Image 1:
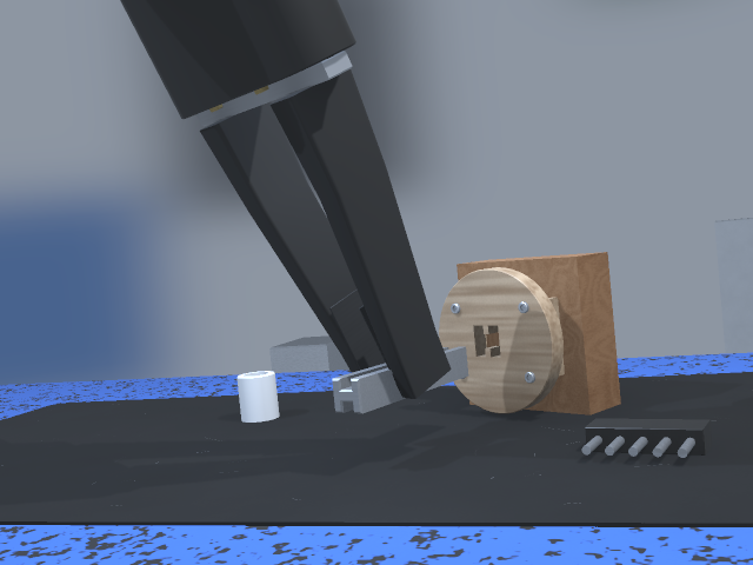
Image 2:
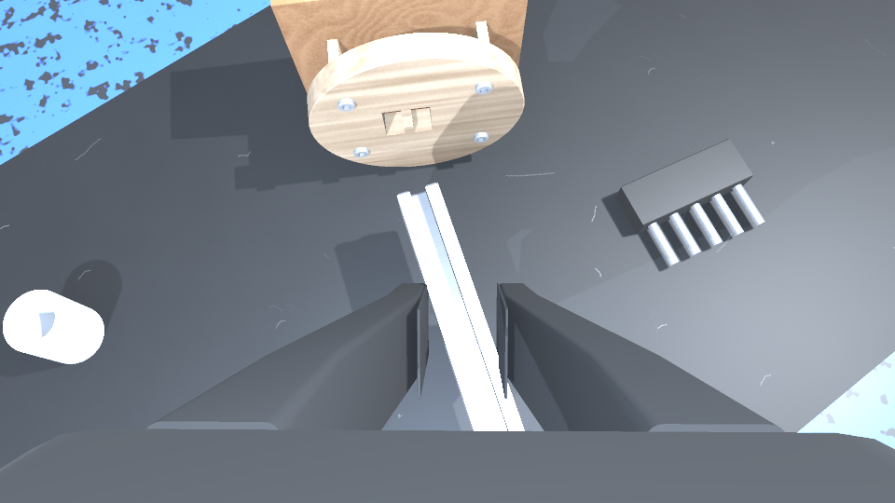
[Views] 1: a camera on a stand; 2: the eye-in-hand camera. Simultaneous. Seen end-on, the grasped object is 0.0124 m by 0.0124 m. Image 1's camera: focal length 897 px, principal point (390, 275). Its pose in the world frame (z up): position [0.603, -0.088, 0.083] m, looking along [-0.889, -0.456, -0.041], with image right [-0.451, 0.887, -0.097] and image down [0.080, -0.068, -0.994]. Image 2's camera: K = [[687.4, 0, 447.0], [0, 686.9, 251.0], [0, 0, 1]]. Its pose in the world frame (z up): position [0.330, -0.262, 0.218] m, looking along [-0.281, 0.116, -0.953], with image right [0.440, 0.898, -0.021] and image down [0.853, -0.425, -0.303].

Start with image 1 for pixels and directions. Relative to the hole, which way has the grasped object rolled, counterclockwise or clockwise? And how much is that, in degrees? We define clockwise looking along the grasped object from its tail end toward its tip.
0°
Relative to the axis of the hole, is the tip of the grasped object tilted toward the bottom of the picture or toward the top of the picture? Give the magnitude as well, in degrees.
2° up
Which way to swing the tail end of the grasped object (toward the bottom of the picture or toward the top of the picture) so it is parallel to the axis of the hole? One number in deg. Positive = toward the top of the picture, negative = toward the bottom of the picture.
2
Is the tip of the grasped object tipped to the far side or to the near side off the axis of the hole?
far side
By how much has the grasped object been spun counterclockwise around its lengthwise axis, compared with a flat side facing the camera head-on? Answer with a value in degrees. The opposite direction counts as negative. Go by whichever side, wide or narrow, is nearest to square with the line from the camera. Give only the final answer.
-15
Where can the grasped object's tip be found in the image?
(455, 361)
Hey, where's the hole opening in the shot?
(486, 341)
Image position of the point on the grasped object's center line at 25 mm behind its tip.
(423, 371)
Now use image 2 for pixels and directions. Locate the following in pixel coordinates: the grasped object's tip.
(418, 195)
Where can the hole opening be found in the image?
(407, 121)
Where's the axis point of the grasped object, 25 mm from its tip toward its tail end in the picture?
(444, 272)
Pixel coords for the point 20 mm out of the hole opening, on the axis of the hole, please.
(415, 182)
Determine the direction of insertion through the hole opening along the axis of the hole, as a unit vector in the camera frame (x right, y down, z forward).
[-0.13, -0.94, 0.30]
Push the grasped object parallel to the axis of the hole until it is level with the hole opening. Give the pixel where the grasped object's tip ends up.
(409, 129)
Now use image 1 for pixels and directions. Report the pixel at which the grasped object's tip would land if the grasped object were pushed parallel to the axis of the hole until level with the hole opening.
(488, 353)
